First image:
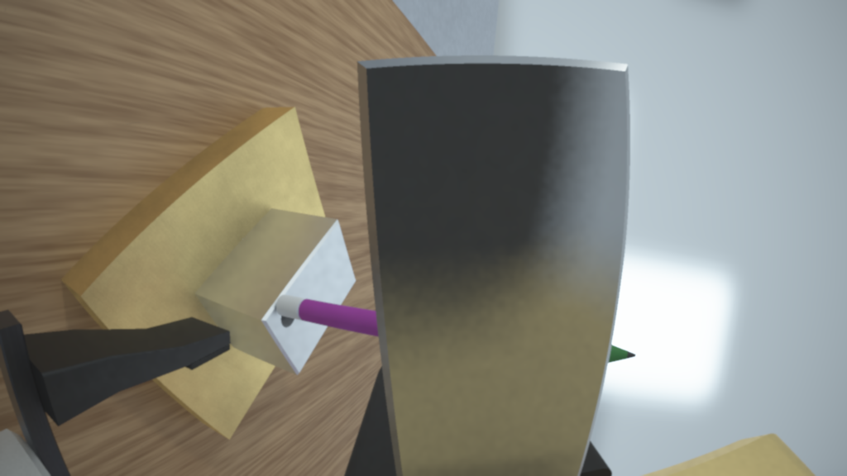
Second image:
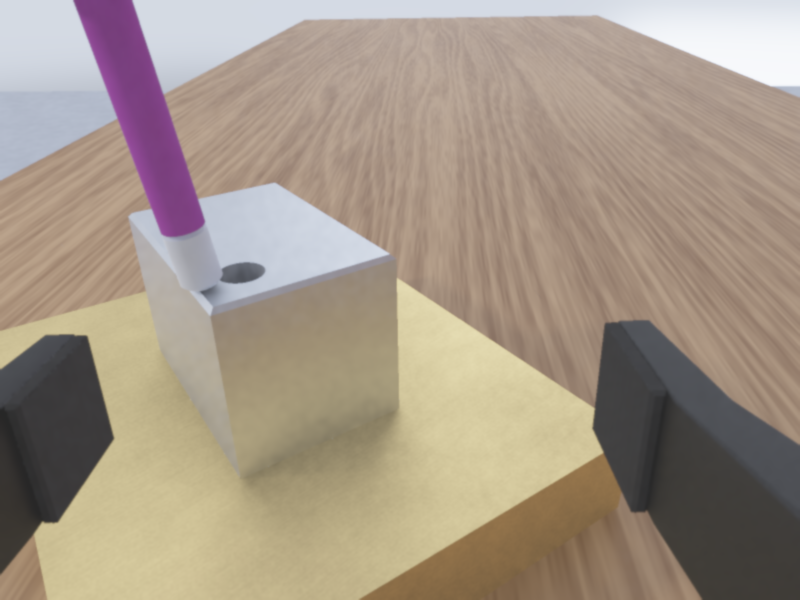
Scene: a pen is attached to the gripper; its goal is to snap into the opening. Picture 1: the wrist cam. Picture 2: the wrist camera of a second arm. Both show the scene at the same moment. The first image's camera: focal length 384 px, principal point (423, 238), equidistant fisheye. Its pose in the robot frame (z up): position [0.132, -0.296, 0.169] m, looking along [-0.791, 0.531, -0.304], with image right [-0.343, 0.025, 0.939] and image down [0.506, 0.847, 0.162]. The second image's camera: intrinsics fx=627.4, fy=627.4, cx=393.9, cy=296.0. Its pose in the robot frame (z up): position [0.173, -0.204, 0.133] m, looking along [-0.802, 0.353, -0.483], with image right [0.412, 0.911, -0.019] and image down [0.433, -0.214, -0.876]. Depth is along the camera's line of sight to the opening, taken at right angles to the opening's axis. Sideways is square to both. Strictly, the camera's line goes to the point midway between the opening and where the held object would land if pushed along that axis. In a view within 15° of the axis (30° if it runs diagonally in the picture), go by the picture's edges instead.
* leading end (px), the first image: (281, 304)
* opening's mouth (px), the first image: (288, 315)
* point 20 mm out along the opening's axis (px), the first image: (326, 328)
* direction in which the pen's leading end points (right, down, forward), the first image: [-0.92, -0.06, 0.39]
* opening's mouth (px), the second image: (241, 272)
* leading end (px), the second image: (202, 282)
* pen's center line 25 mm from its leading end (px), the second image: (164, 172)
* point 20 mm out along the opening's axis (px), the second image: (228, 186)
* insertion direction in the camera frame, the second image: [0.02, 0.88, 0.48]
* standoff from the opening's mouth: 0.6 mm
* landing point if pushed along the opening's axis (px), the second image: (203, 285)
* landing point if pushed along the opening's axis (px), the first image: (280, 304)
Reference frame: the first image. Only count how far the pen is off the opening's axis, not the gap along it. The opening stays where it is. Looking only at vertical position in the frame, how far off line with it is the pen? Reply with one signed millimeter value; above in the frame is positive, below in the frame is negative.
+3.7 mm
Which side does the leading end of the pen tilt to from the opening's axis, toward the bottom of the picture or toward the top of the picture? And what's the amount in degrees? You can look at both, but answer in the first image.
4° down
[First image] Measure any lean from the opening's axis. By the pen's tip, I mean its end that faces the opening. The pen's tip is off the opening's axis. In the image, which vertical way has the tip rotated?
Down
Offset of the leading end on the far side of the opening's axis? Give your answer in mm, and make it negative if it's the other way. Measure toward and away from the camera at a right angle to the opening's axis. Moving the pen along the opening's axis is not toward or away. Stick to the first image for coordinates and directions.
-8.2
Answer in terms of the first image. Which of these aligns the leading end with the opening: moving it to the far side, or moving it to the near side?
far side
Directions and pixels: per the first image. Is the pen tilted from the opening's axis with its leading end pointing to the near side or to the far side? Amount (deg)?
7° to the far side
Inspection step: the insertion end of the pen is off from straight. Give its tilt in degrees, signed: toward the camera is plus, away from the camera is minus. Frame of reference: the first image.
-7°
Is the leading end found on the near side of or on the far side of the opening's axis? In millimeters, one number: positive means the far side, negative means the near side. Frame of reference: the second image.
-3.3
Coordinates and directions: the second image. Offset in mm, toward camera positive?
3.3 mm
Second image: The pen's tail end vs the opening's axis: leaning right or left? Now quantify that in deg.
8° left
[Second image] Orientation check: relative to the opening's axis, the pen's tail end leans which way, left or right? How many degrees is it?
8° left
